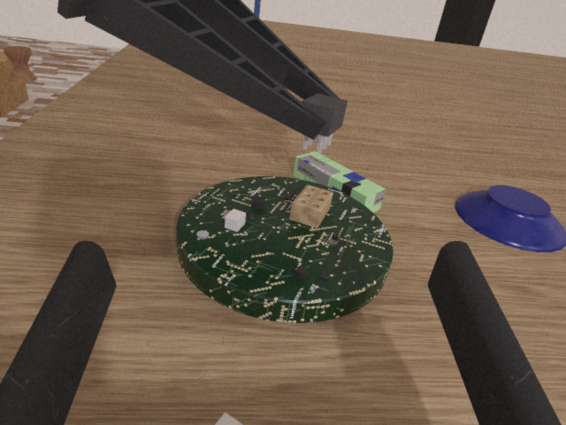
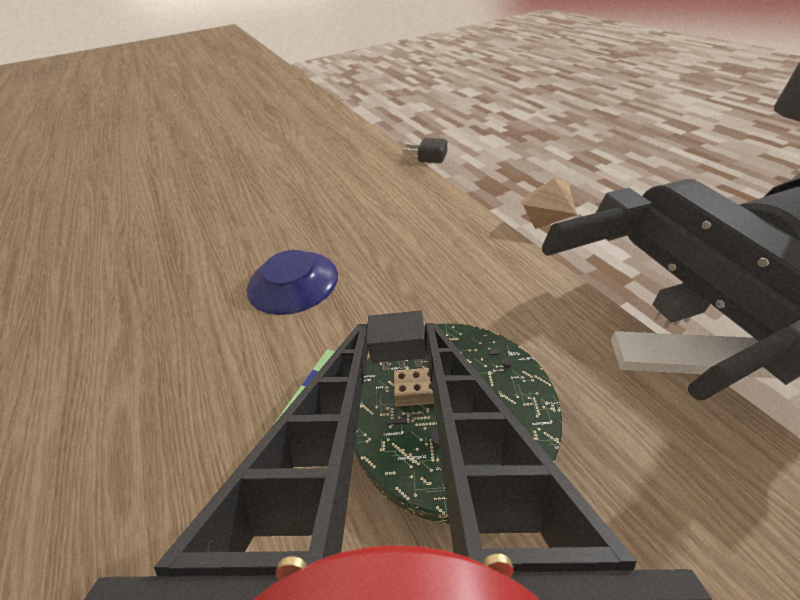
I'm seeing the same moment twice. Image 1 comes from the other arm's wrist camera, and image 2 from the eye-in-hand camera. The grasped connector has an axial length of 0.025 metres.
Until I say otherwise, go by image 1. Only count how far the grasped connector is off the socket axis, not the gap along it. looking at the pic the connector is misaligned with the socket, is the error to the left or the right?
to the left
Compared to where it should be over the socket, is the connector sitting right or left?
left
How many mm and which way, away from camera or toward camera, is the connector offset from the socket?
7.3 mm away from the camera.
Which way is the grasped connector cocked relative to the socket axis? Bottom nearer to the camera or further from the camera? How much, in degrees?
nearer, 4 deg
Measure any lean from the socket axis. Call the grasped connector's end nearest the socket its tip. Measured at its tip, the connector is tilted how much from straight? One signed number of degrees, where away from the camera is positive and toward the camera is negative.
-4°
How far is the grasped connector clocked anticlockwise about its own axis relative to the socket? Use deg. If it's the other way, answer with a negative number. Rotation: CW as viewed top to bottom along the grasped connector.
-2
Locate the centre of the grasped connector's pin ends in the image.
(316, 146)
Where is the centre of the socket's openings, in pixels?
(313, 196)
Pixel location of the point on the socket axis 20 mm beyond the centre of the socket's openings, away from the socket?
(319, 164)
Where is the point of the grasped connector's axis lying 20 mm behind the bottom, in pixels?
(323, 109)
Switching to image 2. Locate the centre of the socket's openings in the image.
(416, 380)
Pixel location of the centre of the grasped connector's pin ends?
(401, 359)
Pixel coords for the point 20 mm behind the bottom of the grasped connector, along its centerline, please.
(396, 332)
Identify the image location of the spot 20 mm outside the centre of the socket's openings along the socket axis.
(414, 358)
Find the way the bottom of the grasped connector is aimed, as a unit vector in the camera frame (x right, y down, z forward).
[0.13, 0.70, 0.70]
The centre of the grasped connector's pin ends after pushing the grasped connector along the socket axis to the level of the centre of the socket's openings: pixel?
(405, 389)
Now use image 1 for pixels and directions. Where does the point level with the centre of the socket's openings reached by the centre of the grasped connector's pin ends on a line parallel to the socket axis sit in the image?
(308, 189)
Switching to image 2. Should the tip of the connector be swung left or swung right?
It should be swung left.
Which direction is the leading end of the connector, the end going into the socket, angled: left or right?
right
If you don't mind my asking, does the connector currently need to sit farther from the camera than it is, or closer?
farther
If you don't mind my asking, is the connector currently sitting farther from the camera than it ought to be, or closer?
closer
